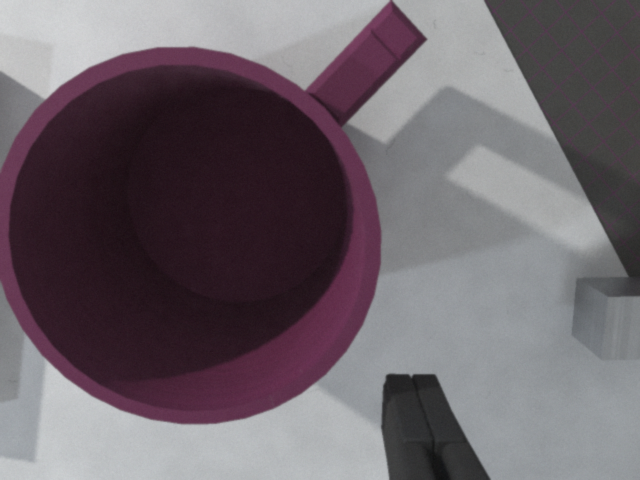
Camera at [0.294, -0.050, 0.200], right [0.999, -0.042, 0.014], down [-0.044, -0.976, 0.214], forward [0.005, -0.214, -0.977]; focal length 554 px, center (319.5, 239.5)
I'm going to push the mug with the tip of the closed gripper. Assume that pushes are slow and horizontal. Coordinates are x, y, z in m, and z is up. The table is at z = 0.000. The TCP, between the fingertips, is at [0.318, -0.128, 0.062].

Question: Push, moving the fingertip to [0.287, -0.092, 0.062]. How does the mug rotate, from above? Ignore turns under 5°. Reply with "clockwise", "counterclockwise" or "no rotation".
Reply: no rotation
